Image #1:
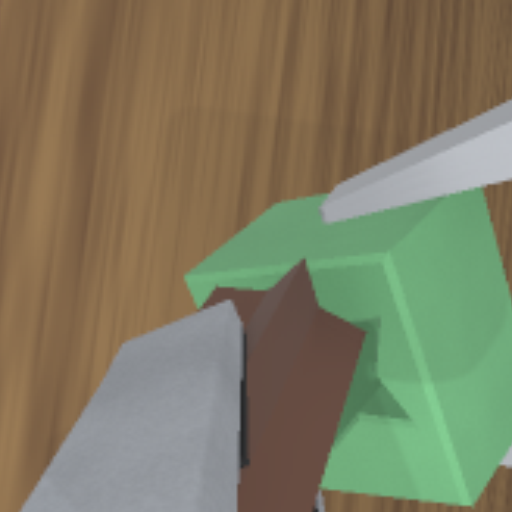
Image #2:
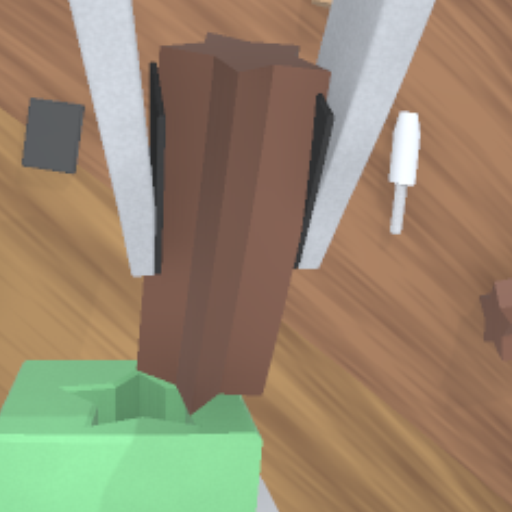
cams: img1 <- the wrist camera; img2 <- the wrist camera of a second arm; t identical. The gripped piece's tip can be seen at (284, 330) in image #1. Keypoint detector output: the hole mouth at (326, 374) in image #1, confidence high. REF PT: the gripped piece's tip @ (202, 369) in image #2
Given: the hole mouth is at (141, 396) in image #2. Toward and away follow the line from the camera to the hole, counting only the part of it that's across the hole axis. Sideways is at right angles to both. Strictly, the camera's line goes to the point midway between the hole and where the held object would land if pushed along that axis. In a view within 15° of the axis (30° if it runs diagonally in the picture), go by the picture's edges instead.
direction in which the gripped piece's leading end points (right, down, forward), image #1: [0.27, -0.49, 0.82]
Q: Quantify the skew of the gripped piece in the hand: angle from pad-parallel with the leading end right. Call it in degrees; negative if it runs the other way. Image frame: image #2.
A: -4
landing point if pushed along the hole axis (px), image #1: (302, 313)
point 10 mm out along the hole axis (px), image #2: (141, 355)
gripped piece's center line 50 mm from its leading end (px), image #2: (233, 167)
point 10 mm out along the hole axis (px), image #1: (299, 403)
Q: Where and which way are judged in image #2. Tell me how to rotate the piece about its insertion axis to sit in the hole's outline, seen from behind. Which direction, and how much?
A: Clockwise, 21 degrees
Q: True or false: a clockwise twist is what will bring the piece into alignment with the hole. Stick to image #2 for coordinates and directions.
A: True
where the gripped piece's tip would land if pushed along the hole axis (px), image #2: (201, 396)
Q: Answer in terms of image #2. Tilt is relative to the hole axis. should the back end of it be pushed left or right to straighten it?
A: left
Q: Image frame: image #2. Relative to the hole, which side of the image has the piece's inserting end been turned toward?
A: Left
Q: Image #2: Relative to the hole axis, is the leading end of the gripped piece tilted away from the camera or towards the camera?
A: away
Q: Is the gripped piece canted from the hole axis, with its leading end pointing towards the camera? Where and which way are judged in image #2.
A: no
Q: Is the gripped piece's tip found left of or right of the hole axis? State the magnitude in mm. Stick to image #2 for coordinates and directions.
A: right, 13.8 mm
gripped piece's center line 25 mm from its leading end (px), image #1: (252, 395)
